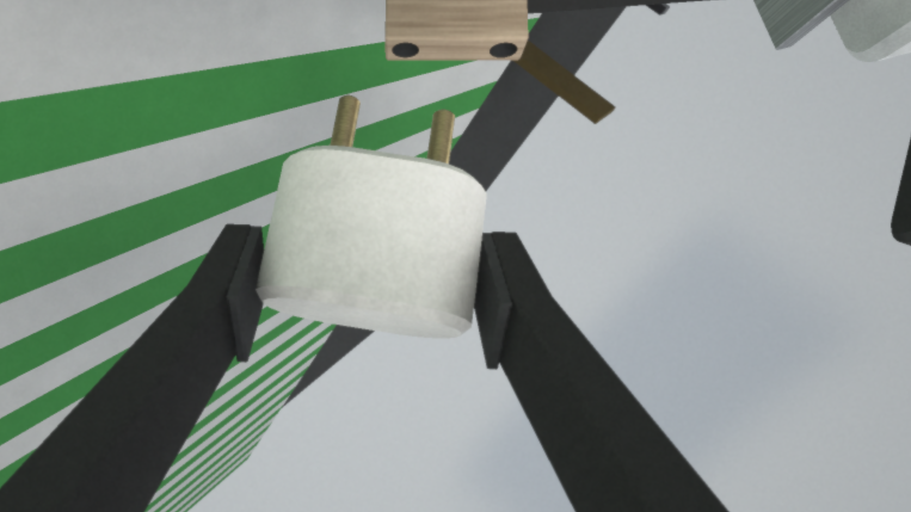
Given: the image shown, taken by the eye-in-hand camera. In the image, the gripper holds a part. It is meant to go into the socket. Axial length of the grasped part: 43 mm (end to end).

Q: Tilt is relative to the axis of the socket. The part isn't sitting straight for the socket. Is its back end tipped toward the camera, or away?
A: Toward
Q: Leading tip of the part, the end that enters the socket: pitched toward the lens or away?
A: Away
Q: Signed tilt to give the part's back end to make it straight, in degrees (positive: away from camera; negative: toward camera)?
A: +4.7°
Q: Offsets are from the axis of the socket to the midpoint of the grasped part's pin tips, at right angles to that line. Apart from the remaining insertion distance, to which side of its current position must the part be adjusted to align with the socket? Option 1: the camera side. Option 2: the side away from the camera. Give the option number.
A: 1
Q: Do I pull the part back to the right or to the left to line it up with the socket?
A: right
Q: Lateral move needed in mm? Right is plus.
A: 11.1 mm
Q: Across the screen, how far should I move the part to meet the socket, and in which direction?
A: 11.1 mm to the right
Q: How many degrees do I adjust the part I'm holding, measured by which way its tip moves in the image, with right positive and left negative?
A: -7.2°
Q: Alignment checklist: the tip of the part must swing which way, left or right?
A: left
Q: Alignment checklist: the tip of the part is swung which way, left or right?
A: right
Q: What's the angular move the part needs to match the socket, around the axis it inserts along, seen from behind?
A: 2.8 degrees counterclockwise
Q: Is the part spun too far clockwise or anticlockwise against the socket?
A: clockwise
